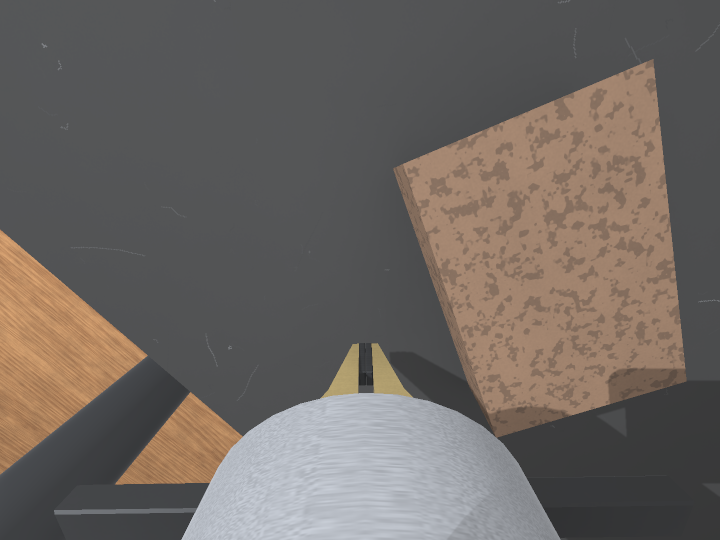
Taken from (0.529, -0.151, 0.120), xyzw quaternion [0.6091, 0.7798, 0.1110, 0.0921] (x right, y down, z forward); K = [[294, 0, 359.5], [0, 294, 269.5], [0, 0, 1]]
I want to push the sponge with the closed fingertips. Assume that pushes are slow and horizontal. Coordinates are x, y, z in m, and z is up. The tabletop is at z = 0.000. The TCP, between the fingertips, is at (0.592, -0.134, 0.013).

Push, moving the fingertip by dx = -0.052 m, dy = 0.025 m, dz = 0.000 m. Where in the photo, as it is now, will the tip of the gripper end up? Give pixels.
(466, 242)

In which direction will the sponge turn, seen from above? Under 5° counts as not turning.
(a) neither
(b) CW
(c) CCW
b

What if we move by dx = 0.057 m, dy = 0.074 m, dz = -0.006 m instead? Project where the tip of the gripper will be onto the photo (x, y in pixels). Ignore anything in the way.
(480, 471)

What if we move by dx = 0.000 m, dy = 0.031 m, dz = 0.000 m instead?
(436, 364)

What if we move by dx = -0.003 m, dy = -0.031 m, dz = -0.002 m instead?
(294, 323)

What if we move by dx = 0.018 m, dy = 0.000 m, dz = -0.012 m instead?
(355, 367)

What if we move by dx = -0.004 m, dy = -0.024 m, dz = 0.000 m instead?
(310, 328)
